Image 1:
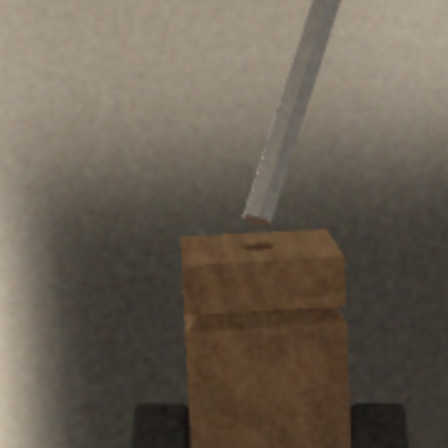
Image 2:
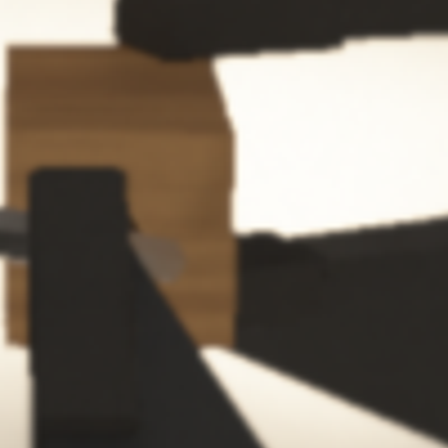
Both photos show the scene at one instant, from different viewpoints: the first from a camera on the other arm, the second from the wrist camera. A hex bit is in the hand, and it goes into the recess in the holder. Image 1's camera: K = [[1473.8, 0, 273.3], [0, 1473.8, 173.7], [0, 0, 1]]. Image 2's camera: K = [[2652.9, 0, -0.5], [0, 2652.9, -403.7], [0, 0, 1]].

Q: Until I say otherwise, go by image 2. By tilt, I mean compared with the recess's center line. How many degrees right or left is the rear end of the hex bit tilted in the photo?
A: 14.5° left.
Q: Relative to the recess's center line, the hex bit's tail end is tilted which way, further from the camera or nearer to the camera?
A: nearer
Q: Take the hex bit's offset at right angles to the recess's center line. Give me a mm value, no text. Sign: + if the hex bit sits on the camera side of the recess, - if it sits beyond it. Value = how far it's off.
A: -1
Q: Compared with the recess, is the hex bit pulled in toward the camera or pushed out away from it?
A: Pushed out
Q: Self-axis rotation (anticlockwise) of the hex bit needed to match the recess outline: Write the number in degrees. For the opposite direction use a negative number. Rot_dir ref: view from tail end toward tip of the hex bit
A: -0.9
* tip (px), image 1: (256, 221)
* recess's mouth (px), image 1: (258, 246)
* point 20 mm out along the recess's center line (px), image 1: (249, 37)
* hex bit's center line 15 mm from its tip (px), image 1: (302, 74)
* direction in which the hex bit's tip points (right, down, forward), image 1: [-0.29, 0.93, -0.22]
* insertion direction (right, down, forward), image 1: [0.04, 0.99, 0.13]
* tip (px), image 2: (166, 260)
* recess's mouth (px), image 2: (120, 241)
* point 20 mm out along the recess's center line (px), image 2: (136, 356)
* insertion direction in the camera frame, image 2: [0.00, -0.10, 1.00]
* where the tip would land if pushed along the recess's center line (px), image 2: (163, 245)
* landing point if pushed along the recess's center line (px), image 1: (257, 251)
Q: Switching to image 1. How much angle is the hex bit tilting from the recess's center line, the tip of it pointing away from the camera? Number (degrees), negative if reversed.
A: -20.9
